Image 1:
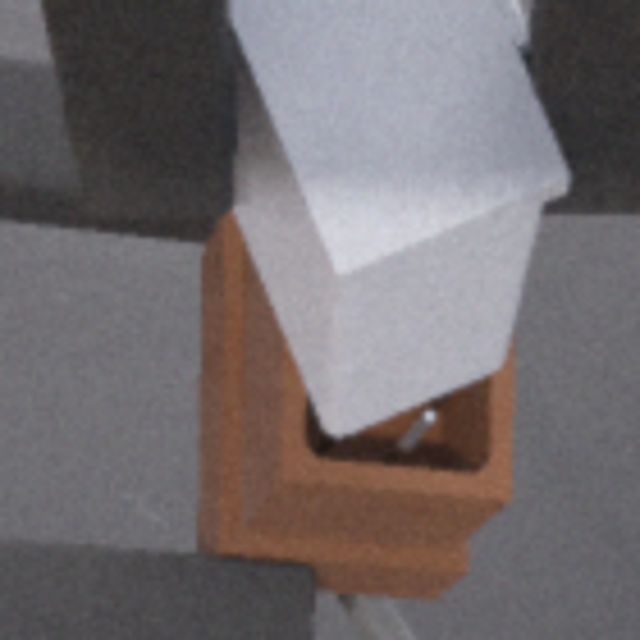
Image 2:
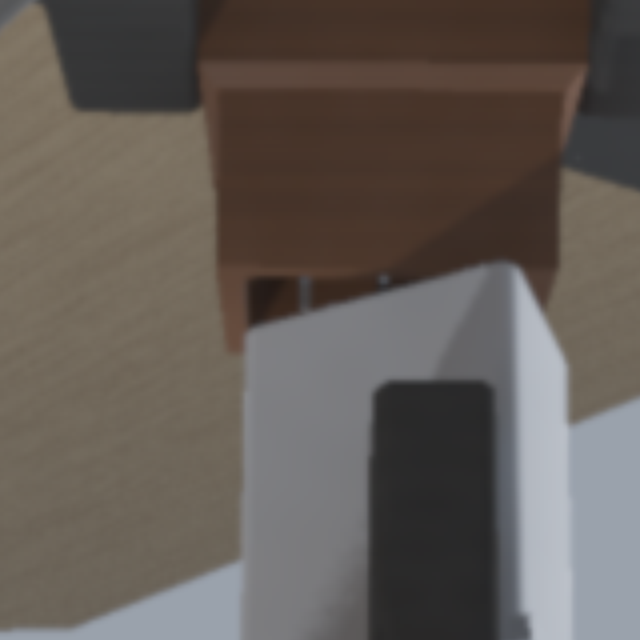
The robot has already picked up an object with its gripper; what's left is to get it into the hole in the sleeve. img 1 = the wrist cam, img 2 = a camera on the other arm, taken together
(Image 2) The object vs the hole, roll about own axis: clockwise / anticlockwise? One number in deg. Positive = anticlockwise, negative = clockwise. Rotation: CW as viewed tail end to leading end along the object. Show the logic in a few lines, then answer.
Across its leading end, its midline runs from (279, 380) to (542, 314)
Matched to the hole, that would run from (267, 348) to (547, 348)
So it's rolled about 23° anticlockwise
So: 23
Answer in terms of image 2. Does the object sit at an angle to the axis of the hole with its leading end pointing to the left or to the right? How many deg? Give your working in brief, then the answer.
Leading end at (407, 348)
10 mm back along its center line: (407, 467)
If it were straight, that would be at (403, 482)
The difference has a component of 3.2 px to the right
At about 13.46 px/mm, that's 3.2 / 13.46 = 0.2 mm
Its tail end leans asin(0.2 / 10) = 1° that way, so its leading end points to the left
So: 1° left
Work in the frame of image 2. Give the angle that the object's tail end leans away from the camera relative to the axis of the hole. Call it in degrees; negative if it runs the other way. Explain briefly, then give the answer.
If it were straight, the object would be seen about 71° from end-on
It's seen about 56° from end-on
Its tail end leans 71 - 56 = 15° nearer to the camera, so its leading end points further from the camera
So: -15
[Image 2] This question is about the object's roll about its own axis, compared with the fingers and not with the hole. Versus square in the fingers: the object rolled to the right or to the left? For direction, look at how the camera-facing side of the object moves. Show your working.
Across its leading end, its midline runs from (279, 380) to (542, 314)
Square in the fingers, that would run from (267, 348) to (547, 348)
So it's rolled about 23° to the left
So: left
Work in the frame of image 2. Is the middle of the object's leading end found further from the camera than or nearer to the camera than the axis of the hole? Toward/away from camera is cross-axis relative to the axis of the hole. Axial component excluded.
nearer
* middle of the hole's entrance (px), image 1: (400, 326)
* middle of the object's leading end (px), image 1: (366, 274)
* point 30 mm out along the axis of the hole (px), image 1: (549, 135)
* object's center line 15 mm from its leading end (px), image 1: (373, 173)
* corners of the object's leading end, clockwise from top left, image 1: (221, 183), (403, 104), (511, 365), (329, 443)
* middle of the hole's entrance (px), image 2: (381, 315)
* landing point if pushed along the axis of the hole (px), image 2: (408, 295)
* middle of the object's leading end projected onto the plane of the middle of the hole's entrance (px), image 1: (351, 296)
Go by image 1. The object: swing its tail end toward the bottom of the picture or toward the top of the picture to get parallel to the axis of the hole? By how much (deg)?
1° down
